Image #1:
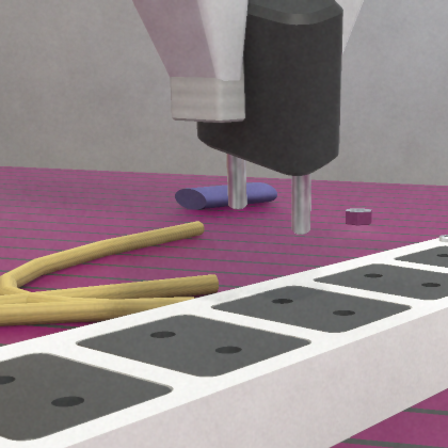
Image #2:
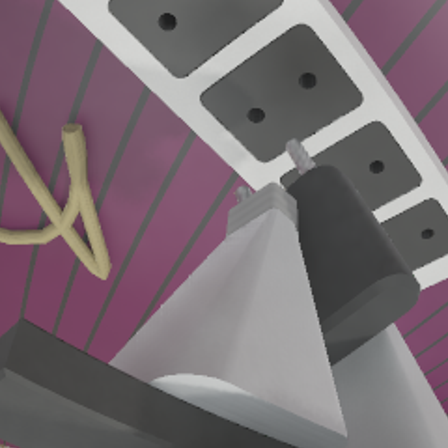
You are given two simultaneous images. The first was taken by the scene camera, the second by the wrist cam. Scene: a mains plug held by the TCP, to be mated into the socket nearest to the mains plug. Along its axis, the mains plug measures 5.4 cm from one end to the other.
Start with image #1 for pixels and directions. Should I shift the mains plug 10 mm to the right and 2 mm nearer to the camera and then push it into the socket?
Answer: No. Tilt the mains plug's rear end 21 deg further from the camera, pivoting on its tip. Roll it 2 deg clockwise, as seen from its rear end. Then make that move, and slide it straight in.
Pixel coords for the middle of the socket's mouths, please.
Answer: (312, 306)
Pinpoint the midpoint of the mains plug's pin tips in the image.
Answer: (268, 218)
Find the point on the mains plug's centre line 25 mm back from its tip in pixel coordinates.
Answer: (267, 120)
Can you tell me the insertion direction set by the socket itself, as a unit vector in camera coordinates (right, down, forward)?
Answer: [-0.02, 0.98, 0.19]
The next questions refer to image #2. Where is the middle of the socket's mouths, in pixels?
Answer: (281, 98)
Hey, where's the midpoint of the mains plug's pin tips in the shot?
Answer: (266, 167)
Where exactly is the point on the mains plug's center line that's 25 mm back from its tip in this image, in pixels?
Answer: (301, 233)
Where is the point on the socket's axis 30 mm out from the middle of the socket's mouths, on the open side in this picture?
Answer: (280, 157)
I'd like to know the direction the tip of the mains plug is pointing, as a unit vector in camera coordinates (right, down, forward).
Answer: [-0.37, -0.69, 0.62]
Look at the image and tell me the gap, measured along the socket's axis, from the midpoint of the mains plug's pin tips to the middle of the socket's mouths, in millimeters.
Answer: 21
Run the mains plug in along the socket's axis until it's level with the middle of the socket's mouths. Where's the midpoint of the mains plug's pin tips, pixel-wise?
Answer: (269, 126)
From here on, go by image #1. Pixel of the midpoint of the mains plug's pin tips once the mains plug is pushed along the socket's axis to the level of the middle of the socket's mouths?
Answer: (269, 305)
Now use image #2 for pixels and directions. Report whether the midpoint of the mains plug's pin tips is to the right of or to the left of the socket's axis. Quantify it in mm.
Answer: 3 mm left
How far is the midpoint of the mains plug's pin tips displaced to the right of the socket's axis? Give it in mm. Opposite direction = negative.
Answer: -3
